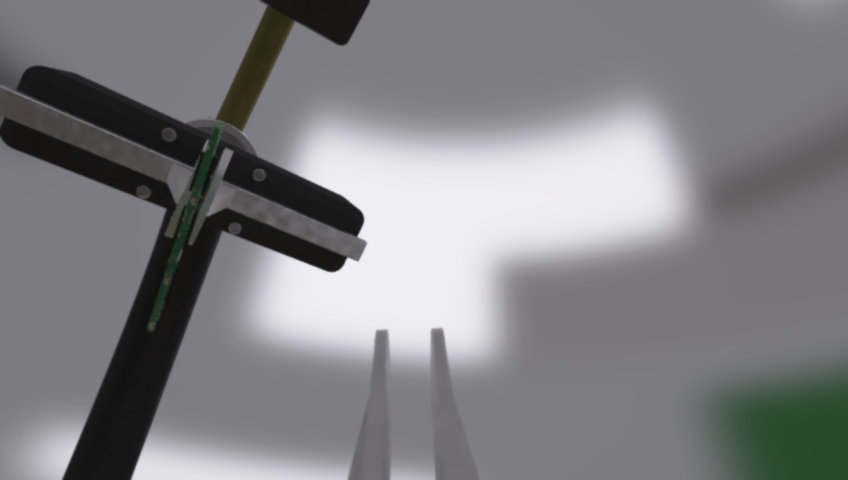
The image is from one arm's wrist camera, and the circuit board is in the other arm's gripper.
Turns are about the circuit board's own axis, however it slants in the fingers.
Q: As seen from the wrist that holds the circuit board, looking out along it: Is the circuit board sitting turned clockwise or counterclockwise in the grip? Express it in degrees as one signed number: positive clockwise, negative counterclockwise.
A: 5
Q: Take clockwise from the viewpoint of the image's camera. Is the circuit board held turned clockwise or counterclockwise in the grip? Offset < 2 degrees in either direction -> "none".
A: Counterclockwise
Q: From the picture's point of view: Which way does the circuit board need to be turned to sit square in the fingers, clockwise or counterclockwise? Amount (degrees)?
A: 5 degrees clockwise
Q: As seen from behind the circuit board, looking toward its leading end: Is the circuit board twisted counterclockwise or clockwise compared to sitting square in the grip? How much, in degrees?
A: 5 degrees clockwise
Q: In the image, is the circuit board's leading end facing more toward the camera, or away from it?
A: Toward
